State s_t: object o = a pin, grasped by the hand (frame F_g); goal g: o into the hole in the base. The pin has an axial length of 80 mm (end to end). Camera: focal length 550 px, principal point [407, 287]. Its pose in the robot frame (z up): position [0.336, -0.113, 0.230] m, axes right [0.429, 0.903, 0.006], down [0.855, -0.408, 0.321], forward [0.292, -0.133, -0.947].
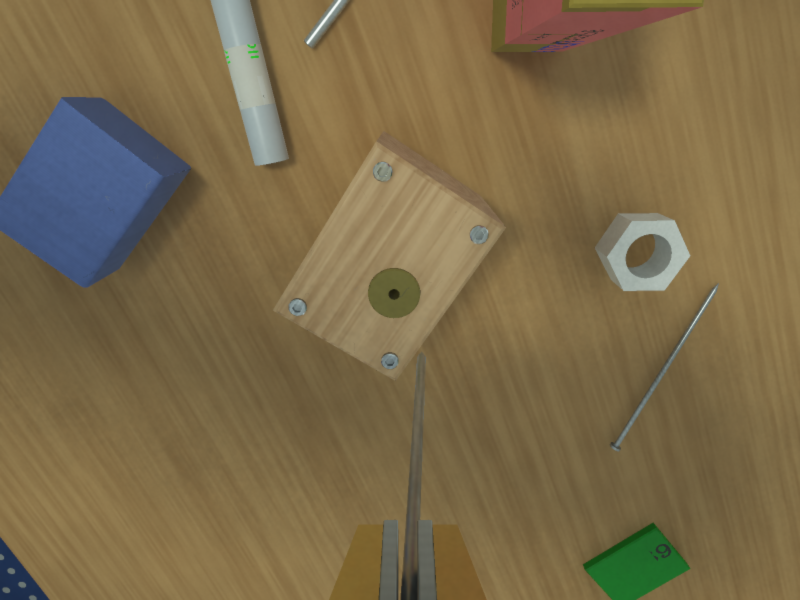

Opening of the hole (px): [394, 294]
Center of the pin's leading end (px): [421, 352]
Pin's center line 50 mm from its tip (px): [414, 488]
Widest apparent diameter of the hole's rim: 11 px
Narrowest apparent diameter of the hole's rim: 11 px
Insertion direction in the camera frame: [-0.01, -0.32, 0.95]
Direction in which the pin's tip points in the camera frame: [0.05, -0.33, 0.94]
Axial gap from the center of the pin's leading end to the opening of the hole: 22.4 mm
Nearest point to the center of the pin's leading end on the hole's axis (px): [392, 325]
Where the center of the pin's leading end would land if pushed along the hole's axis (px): [419, 318]
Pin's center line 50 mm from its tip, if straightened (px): [431, 487]

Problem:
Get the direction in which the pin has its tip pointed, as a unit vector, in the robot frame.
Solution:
[0.02, 0.05, -1.00]

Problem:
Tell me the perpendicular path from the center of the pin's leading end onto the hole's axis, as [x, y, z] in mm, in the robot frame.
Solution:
[-9.5, -3.4, 0.0]

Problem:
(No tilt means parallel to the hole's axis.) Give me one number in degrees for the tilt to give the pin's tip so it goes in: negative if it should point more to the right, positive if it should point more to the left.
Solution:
+3.0°

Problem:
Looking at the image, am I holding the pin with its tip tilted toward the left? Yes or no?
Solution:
No

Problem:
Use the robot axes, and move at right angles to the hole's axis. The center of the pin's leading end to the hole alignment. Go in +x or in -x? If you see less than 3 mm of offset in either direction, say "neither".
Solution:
-x

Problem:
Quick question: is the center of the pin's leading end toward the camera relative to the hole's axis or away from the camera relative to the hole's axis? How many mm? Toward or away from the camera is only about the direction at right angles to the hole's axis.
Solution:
Away, 7.2 mm
